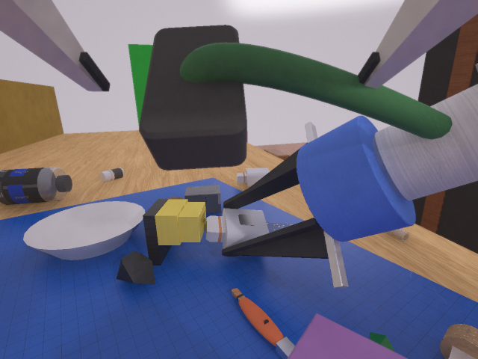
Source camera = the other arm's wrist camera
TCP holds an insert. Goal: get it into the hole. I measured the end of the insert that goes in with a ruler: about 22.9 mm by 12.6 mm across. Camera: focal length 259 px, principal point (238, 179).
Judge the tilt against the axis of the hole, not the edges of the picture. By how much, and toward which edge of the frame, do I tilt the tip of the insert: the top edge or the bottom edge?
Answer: 2° toward the bottom edge
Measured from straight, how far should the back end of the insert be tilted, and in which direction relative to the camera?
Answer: 15°, toward the camera
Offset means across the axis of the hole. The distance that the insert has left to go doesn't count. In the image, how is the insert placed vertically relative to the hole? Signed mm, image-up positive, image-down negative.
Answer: -6.8 mm
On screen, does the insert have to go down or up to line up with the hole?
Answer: Up
